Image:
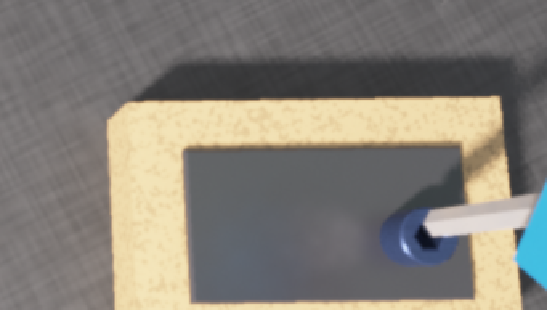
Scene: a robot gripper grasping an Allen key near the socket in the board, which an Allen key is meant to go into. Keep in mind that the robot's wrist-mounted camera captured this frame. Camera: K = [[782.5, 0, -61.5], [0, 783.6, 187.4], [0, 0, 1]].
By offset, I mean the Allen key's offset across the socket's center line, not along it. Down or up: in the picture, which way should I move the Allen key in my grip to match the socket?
down
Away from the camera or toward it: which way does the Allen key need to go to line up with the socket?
away
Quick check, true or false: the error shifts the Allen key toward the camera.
True
